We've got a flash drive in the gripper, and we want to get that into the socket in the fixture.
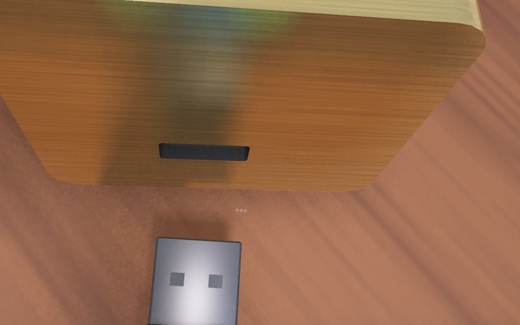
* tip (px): (199, 240)
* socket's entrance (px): (204, 152)
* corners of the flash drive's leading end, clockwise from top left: (156, 236), (242, 241), (239, 244), (158, 239)
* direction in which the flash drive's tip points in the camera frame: [0.05, -0.97, 0.25]
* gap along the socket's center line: 11 mm
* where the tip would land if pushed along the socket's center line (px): (201, 170)
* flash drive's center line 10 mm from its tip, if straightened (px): (197, 311)
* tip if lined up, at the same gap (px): (202, 227)

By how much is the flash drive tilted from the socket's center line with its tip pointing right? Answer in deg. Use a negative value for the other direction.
2.8

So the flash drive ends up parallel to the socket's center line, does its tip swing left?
yes

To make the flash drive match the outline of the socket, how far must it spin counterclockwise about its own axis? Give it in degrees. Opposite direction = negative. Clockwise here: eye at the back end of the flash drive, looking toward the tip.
-0.4

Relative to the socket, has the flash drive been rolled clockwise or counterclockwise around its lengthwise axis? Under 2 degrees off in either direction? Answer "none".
none

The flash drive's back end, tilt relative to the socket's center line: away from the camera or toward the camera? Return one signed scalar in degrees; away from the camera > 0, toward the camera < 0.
9.5

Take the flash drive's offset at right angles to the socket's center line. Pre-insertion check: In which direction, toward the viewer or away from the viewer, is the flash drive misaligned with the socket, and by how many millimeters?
Away from the viewer, 6 mm

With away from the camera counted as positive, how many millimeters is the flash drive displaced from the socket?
6 mm
